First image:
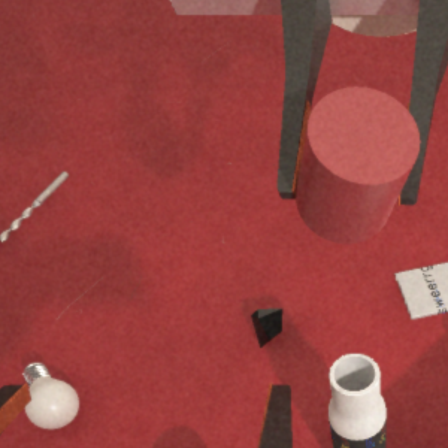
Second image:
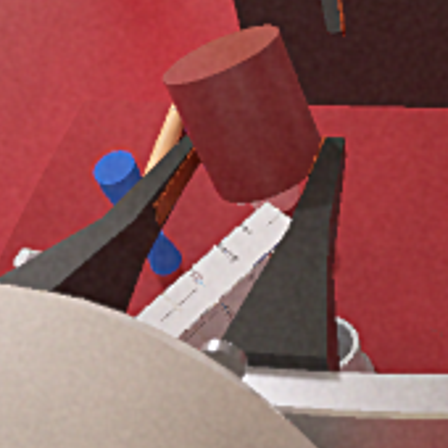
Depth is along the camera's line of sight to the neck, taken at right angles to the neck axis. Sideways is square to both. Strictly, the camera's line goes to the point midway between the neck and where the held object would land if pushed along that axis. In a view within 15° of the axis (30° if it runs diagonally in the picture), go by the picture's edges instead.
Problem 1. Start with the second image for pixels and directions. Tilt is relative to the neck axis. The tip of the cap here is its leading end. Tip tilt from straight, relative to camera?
21° toward the camera.
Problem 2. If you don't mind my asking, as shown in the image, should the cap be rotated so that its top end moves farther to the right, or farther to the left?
Its top end should move 8° farther to the right.
